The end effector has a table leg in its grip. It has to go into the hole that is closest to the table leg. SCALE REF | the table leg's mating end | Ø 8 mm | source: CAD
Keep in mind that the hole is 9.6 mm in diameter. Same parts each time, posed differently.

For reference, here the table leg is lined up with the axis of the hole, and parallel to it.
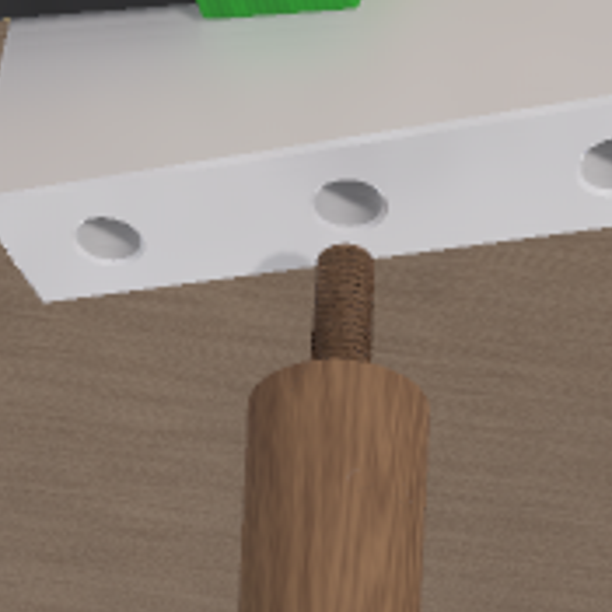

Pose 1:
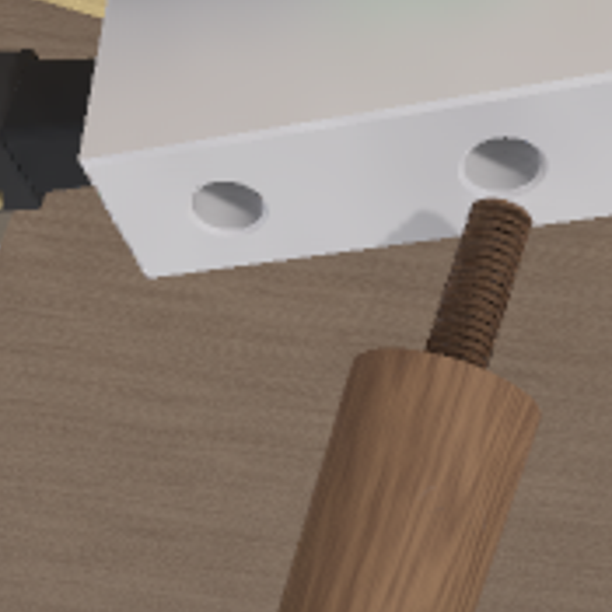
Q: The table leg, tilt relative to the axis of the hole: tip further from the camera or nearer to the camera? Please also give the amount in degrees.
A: nearer, 12.0°
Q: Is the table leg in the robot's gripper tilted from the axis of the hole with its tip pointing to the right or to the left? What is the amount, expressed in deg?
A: right, 17.2°
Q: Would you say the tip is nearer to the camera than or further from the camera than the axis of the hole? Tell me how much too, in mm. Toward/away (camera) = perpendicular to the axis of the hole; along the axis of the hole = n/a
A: nearer, 0.4 mm

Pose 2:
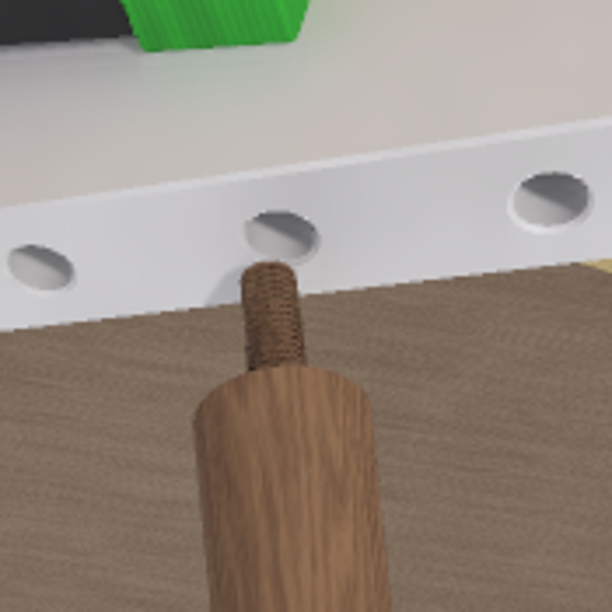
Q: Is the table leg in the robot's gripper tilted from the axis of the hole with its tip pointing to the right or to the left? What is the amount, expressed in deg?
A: left, 9.6°
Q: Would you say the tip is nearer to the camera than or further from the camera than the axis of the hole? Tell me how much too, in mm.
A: further, 4.3 mm
